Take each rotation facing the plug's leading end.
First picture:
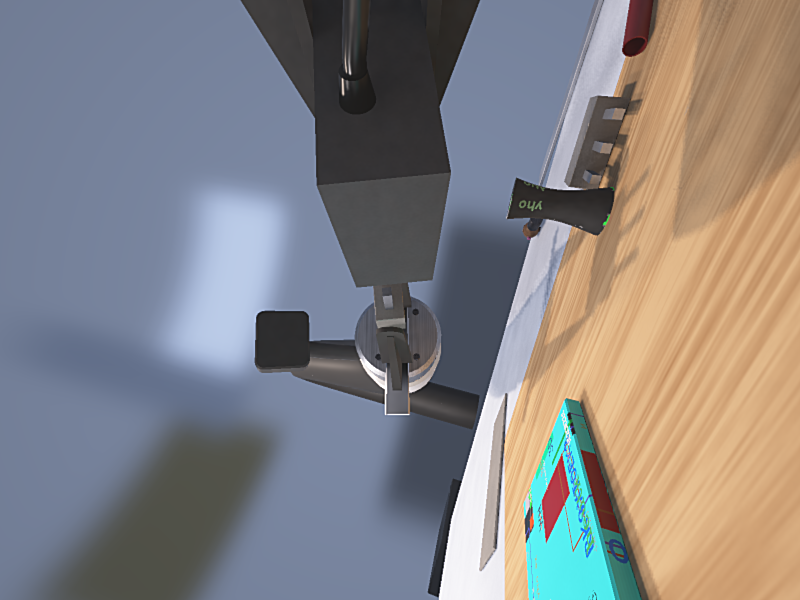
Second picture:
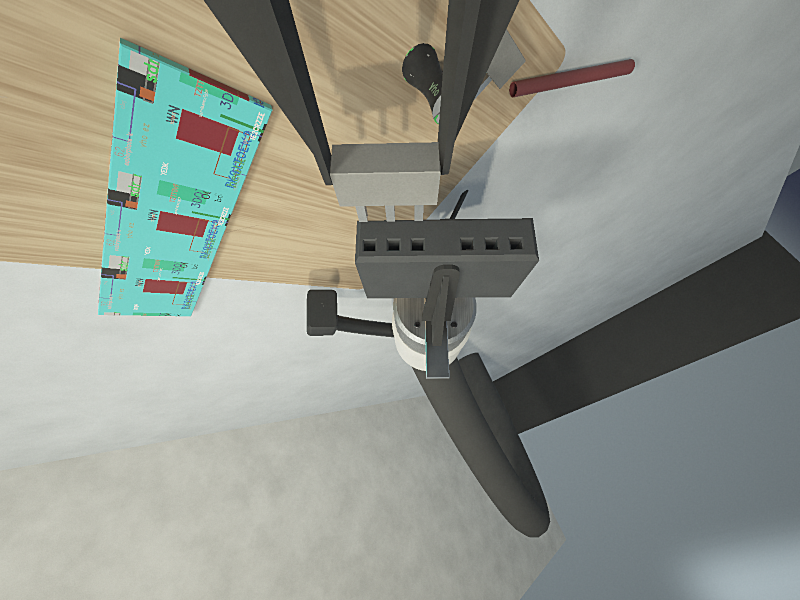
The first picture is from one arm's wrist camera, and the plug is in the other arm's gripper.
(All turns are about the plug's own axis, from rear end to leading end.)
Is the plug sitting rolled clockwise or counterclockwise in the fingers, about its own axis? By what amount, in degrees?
Counterclockwise, 5°
